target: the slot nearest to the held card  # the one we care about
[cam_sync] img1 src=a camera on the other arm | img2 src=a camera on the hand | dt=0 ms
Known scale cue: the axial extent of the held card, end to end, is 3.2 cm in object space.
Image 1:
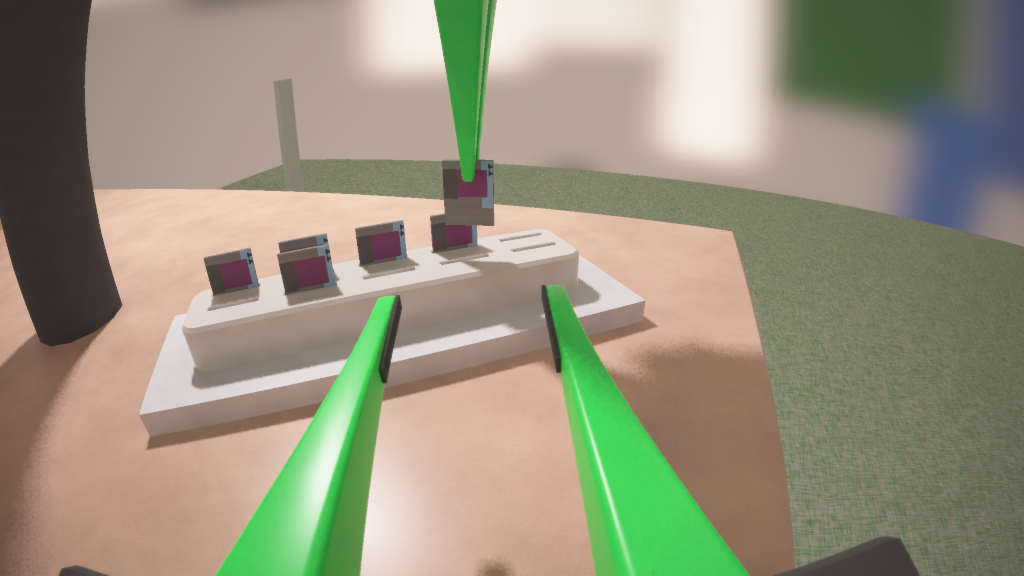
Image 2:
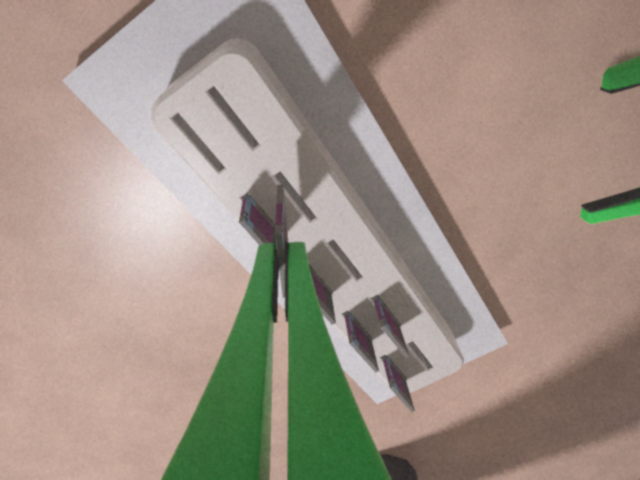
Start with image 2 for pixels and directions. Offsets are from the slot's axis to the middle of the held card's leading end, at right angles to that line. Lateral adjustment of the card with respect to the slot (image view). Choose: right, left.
Right
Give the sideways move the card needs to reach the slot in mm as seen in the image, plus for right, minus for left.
+5.1 mm
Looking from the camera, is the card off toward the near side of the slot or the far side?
Near side
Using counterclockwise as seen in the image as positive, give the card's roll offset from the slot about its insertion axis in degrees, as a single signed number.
-31
